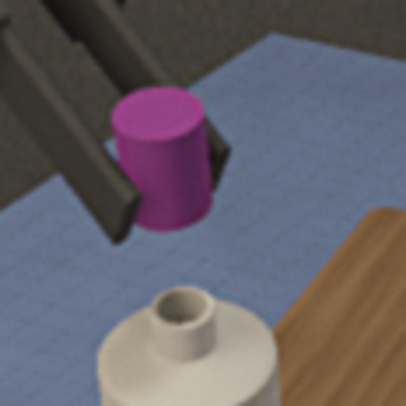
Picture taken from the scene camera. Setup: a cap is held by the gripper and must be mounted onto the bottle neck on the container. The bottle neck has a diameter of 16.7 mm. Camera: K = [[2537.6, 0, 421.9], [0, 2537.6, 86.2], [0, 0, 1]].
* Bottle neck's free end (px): (182, 307)
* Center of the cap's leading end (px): (168, 205)
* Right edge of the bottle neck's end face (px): (214, 303)
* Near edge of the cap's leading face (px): (171, 232)
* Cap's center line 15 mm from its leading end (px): (163, 157)
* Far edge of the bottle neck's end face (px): (179, 286)
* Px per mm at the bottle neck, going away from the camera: 2.5
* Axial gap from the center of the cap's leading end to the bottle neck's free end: 34.1 mm
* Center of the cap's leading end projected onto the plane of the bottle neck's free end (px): (179, 308)
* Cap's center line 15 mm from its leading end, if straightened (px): (163, 157)
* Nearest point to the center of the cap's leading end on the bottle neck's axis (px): (171, 203)
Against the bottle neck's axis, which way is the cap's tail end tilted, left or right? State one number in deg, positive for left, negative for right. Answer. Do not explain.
+1
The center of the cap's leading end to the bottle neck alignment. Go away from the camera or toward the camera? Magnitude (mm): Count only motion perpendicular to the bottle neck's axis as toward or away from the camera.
Away, 0.6 mm
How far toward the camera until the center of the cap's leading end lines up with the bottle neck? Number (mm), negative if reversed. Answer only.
-0.6
